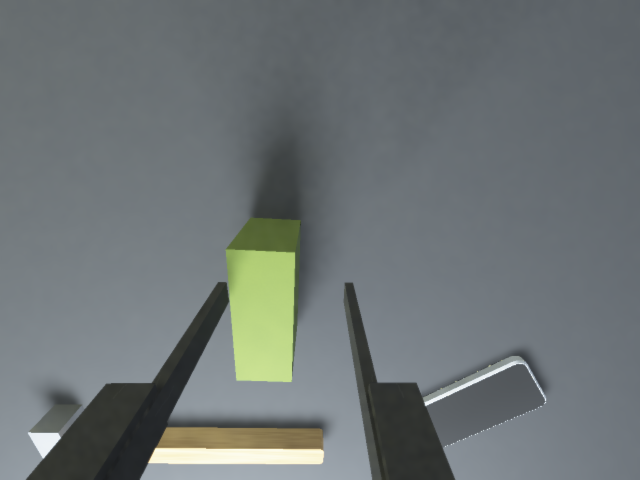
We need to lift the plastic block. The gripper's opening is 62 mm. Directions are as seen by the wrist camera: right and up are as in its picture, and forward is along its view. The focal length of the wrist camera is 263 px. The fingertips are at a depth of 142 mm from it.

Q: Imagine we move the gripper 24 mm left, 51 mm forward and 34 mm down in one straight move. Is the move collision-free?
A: Yes.
